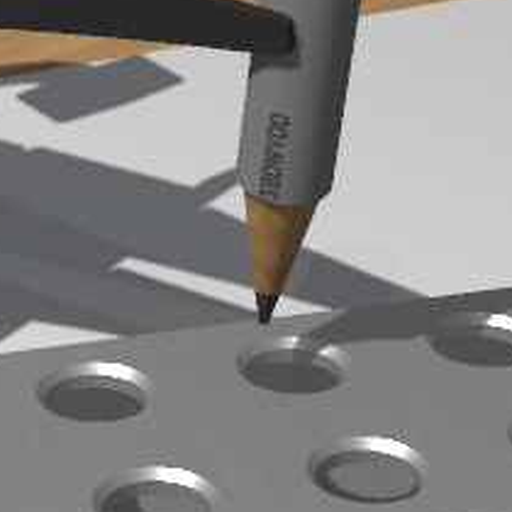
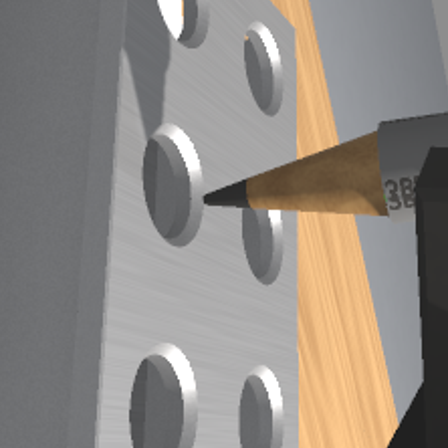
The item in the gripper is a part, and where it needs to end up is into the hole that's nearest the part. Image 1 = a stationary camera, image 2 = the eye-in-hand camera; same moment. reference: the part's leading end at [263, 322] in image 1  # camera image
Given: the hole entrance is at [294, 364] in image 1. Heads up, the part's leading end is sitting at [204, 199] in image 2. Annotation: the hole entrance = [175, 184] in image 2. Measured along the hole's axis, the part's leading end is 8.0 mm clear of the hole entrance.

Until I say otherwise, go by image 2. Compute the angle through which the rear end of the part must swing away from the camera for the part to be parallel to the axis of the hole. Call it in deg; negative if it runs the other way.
-7

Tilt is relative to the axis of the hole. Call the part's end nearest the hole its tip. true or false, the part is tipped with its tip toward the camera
true

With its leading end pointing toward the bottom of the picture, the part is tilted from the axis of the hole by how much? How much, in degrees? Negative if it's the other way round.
0

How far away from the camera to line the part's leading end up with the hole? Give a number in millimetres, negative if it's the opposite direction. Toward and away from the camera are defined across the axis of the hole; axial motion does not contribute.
5.9

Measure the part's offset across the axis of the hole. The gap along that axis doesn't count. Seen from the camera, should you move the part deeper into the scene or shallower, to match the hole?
Deeper

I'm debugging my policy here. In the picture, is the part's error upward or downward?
Downward
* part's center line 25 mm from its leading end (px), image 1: [278, 215]
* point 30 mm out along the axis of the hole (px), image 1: [300, 229]
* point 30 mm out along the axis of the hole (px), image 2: [330, 163]
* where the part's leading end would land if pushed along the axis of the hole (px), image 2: [162, 205]
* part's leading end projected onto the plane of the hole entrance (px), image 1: [261, 357]
